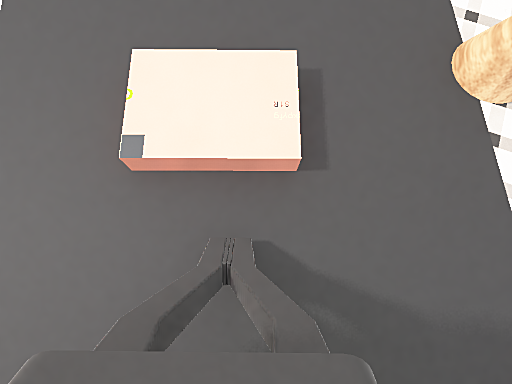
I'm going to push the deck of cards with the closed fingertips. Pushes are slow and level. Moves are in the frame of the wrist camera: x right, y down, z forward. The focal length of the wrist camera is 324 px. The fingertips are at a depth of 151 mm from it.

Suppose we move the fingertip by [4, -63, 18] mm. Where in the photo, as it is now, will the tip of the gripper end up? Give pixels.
[241, 121]

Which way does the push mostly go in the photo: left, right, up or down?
up

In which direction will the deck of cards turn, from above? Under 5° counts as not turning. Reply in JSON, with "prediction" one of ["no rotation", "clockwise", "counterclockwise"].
{"prediction": "counterclockwise"}
